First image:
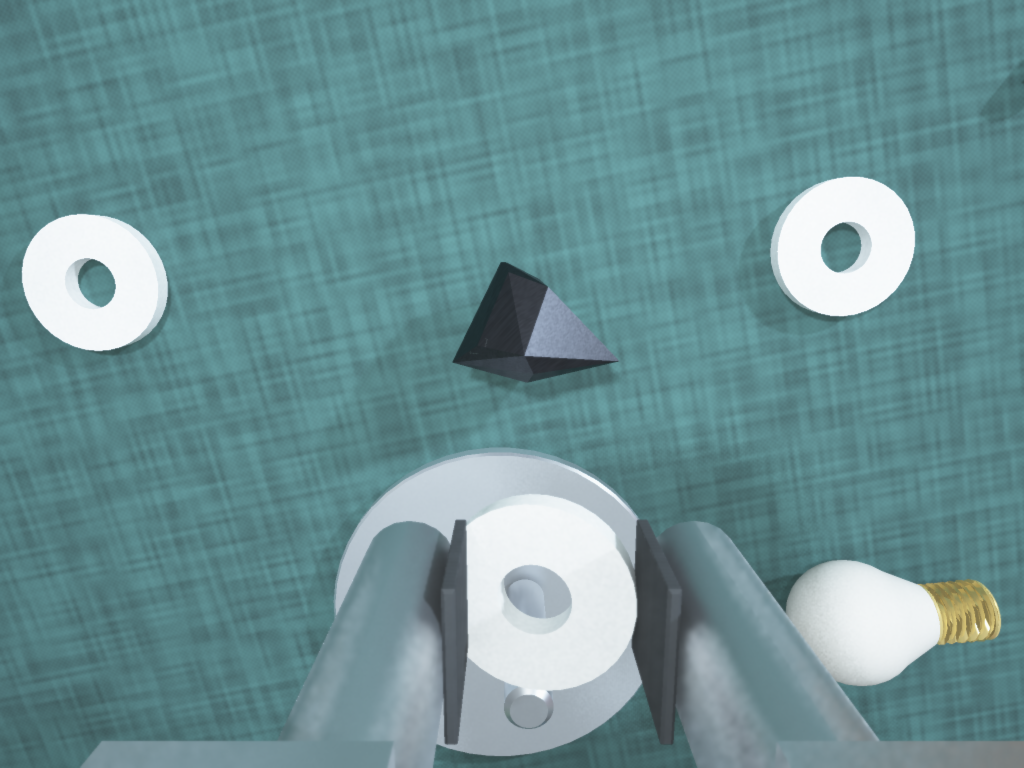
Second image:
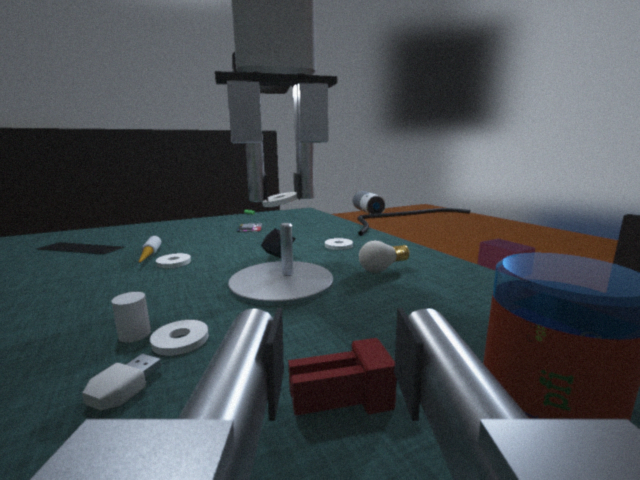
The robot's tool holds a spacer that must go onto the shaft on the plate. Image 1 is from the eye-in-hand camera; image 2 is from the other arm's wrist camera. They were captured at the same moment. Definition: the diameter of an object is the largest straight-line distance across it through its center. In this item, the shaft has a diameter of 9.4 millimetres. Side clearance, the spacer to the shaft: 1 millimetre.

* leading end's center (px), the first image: [539, 585]
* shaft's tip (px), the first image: [528, 711]
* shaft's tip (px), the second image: [285, 224]
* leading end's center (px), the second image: [280, 202]
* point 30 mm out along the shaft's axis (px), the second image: [284, 185]
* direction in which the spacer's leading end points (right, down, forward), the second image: [0.21, 0.93, 0.30]
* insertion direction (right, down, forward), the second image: [0.01, 0.96, 0.26]
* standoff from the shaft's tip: 12.6 mm
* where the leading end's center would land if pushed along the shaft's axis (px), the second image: [281, 216]
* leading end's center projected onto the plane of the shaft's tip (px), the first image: [536, 549]
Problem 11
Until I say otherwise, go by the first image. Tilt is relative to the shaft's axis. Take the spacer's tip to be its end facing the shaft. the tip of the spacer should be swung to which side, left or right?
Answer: left
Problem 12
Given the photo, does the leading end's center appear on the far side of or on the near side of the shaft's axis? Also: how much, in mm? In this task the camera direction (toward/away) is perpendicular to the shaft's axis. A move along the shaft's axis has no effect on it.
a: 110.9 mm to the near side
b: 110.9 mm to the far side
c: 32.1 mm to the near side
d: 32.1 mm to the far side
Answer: c
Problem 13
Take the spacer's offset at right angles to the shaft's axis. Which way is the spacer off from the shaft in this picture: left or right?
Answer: right
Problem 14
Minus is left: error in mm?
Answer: 2.9 mm
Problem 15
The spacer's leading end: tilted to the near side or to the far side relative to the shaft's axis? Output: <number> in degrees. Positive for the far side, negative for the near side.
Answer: 1
